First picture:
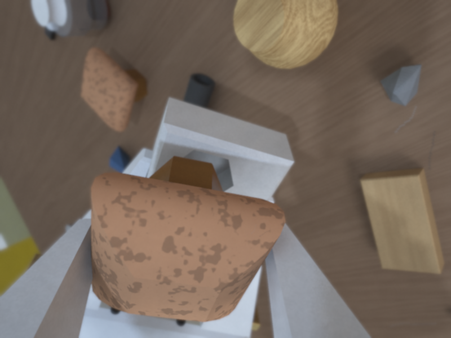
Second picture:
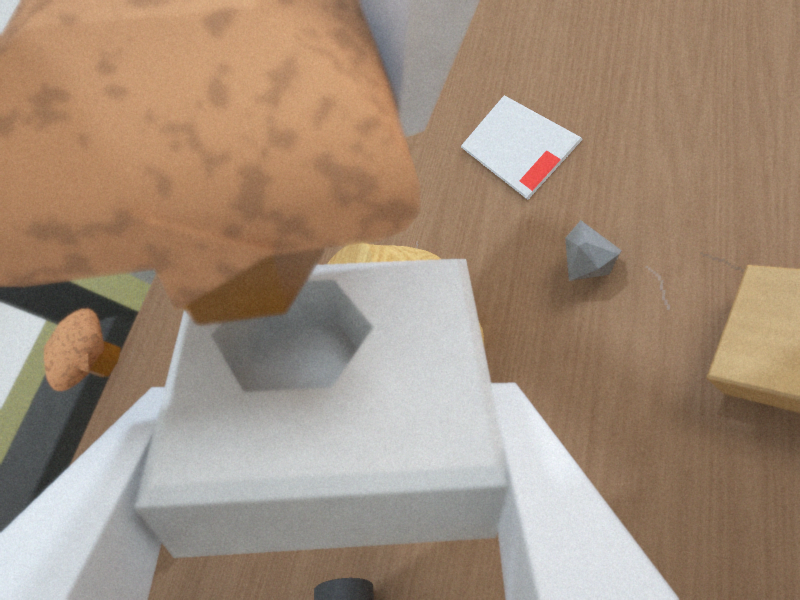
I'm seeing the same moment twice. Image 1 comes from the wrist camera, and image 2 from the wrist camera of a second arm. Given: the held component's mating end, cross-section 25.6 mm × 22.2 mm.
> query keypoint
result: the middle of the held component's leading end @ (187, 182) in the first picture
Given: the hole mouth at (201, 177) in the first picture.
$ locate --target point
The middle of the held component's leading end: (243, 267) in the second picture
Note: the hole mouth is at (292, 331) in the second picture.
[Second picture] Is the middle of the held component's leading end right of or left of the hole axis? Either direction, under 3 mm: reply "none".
Left

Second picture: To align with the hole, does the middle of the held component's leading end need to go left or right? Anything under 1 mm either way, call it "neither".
Right

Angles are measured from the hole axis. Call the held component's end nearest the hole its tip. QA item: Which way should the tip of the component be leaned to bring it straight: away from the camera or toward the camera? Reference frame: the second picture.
The tip should be leaned 2° toward the camera.

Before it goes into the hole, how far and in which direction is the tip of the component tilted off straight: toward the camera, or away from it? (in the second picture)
2° away from the camera

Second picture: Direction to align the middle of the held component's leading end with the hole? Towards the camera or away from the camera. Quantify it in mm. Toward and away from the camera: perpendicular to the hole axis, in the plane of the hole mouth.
Towards, 6.3 mm

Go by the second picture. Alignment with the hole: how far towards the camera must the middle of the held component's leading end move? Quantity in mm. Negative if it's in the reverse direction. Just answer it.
6.3

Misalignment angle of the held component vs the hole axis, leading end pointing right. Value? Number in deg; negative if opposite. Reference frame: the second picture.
1

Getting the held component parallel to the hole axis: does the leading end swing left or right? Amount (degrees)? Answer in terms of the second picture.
Left, 1 degree

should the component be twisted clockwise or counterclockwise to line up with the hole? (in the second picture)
clockwise

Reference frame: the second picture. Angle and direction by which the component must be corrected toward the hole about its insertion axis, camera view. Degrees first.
6° clockwise
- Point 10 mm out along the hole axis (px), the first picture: (200, 195)
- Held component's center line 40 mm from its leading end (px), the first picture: (173, 293)
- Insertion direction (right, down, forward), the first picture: [-0.03, -0.63, 0.77]
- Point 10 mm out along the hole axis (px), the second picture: (283, 288)
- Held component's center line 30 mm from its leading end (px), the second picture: (188, 89)
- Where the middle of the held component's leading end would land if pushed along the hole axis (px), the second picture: (255, 311)
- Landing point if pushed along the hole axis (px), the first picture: (188, 163)

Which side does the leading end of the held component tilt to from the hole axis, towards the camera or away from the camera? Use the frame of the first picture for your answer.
Towards

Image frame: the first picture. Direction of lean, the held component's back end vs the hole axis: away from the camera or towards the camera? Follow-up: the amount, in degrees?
Away, 2 degrees
